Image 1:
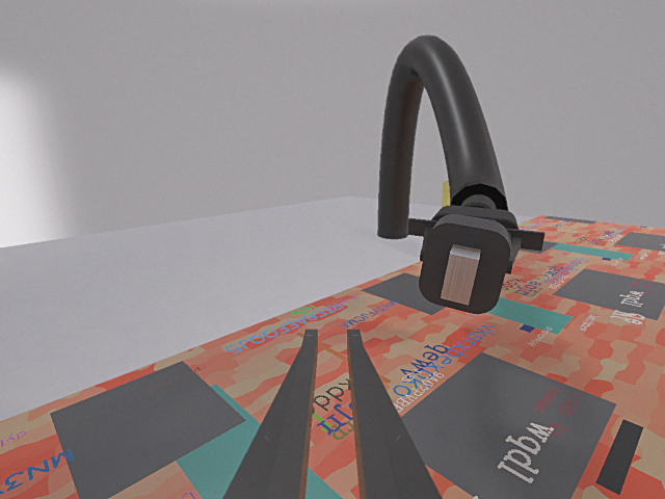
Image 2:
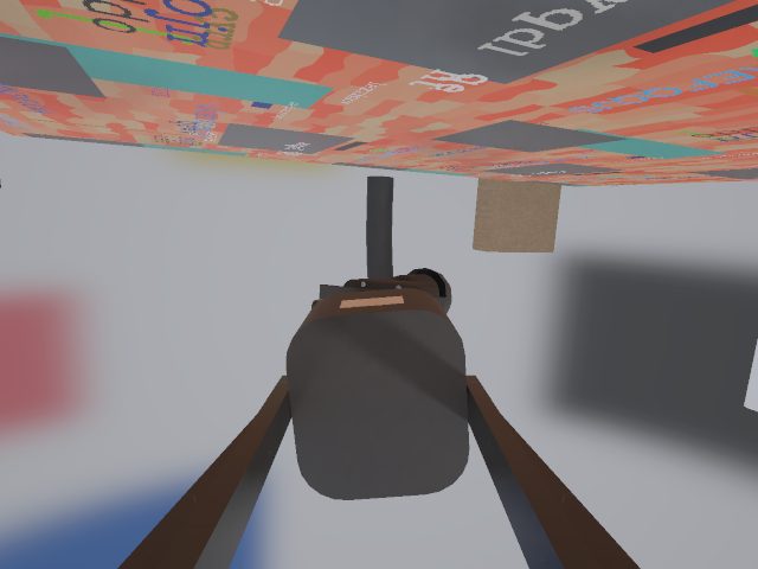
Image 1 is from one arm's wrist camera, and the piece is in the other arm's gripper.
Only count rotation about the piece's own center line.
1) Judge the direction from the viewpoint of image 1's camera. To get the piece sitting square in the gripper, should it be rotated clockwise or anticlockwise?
Anticlockwise
